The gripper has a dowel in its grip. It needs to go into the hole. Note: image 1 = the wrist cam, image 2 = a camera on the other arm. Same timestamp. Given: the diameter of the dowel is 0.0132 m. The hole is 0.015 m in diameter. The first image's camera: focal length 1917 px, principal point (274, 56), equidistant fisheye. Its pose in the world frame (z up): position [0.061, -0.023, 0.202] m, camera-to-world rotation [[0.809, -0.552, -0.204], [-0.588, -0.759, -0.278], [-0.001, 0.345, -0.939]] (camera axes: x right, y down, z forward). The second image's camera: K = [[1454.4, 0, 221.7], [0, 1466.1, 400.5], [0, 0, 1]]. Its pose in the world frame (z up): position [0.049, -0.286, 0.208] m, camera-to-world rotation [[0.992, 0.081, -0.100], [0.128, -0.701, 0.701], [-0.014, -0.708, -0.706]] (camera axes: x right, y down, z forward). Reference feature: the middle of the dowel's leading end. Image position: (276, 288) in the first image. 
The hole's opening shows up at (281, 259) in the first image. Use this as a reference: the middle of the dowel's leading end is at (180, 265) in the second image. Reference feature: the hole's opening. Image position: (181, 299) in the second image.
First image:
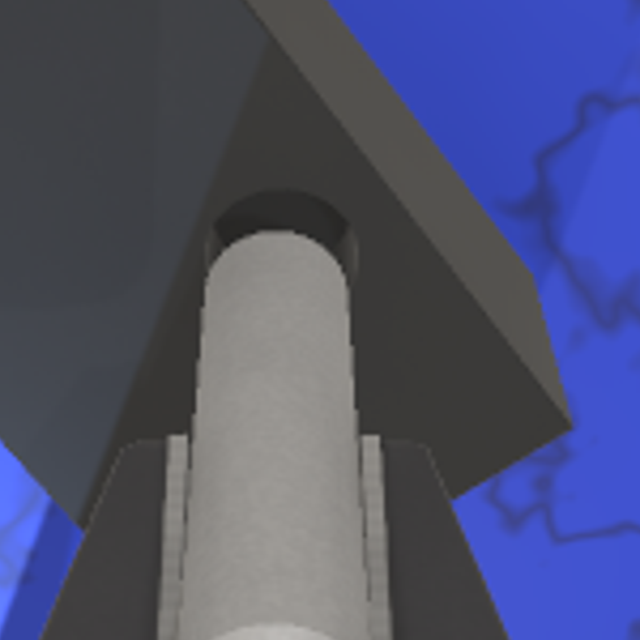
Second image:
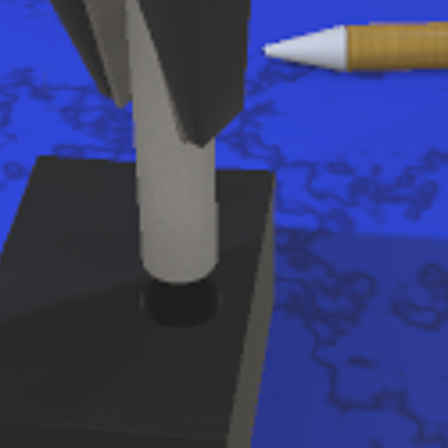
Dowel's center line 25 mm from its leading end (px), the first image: (275, 426)
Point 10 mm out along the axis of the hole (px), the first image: (281, 307)
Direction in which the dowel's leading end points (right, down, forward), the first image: [0.00, -0.34, 0.94]
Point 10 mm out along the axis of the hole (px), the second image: (179, 256)
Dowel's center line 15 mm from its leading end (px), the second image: (177, 196)
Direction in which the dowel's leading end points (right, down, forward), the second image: [0.01, 0.71, 0.70]
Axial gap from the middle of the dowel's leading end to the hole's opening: 7.3 mm
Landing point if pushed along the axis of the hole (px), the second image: (181, 296)
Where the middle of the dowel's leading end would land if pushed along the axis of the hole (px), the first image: (276, 253)
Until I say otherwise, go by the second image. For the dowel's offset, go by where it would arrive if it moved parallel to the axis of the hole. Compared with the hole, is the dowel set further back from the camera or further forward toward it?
Further back
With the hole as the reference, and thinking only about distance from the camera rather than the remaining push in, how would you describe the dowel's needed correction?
Closer to the camera
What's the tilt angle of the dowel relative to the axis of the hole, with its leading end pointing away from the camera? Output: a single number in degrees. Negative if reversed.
0
